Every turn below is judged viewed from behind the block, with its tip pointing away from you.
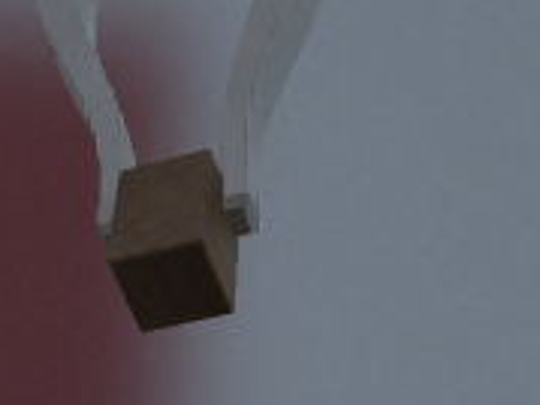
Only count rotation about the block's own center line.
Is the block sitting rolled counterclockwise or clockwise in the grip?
Clockwise

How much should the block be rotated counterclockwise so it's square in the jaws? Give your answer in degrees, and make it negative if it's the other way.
4
